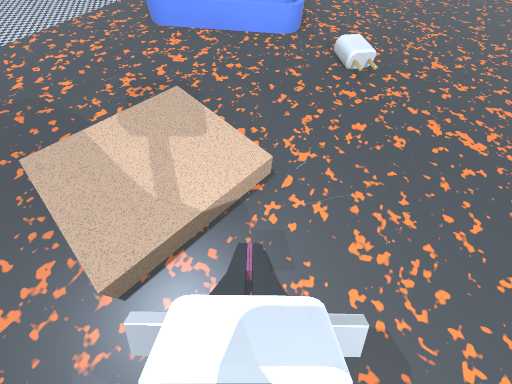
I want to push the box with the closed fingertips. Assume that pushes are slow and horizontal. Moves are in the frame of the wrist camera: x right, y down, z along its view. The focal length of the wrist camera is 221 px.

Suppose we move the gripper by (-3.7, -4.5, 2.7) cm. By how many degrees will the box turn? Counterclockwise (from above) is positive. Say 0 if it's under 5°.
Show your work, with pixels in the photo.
The push goes from (249, 247) to (203, 181).
In the photo, it goes mostly up.
The center of mass is at (154, 166).
The push's line passes right of the center of mass.
Pushing up, right of the center of mass, turns it counterclockwise.
Answer: 9

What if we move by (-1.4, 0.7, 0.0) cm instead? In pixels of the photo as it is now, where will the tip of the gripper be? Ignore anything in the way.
(229, 258)

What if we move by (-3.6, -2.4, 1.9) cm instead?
(202, 209)

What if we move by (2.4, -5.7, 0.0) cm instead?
(286, 161)

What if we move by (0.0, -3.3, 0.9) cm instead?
(249, 197)

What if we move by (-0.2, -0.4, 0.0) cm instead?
(247, 241)
